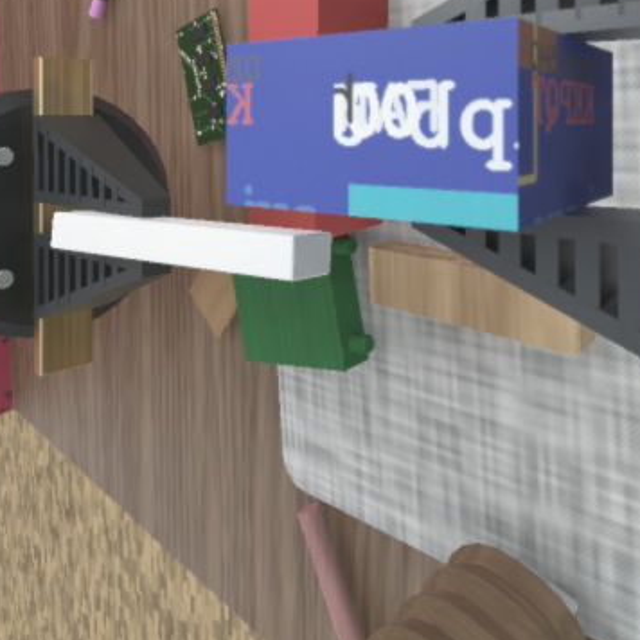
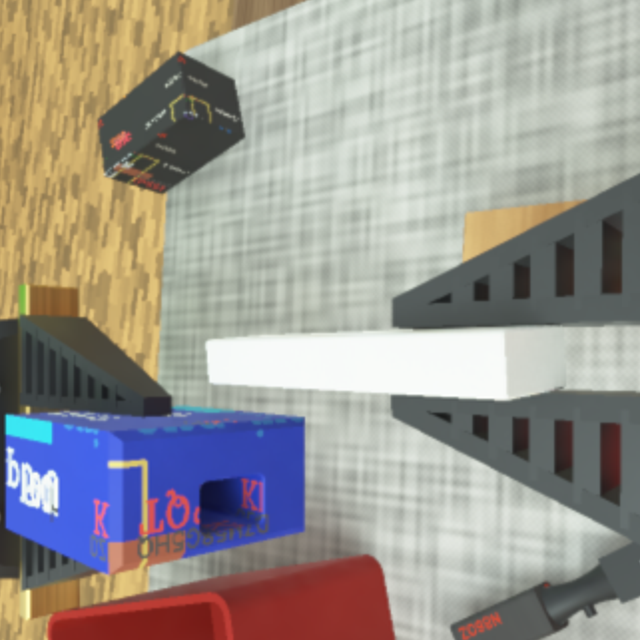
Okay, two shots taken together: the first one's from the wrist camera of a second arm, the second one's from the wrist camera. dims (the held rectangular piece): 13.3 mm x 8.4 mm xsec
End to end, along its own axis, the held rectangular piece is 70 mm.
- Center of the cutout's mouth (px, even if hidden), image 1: (317, 106)
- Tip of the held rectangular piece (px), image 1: (313, 255)
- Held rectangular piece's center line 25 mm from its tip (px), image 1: (215, 244)
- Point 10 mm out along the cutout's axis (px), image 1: (278, 107)
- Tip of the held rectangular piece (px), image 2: (236, 358)
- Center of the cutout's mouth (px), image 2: (233, 503)
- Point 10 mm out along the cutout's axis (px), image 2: (264, 511)
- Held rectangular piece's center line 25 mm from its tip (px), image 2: (313, 359)
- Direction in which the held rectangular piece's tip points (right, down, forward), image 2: [-0.65, -0.01, 0.76]
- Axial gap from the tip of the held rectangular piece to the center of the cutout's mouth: 1.1 mm
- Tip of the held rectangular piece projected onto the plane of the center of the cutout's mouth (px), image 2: (233, 358)
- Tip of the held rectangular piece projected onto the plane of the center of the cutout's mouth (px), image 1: (317, 256)

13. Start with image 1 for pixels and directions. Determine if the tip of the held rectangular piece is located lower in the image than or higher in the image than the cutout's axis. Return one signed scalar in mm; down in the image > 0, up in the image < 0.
28.8

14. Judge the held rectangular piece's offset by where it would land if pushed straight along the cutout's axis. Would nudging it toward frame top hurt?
No

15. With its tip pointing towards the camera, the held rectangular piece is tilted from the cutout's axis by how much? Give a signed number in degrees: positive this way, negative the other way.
-4

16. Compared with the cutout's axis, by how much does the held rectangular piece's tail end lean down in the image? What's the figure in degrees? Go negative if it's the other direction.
1

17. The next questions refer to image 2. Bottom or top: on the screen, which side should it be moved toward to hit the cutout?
bottom

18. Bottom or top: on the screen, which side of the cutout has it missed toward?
top
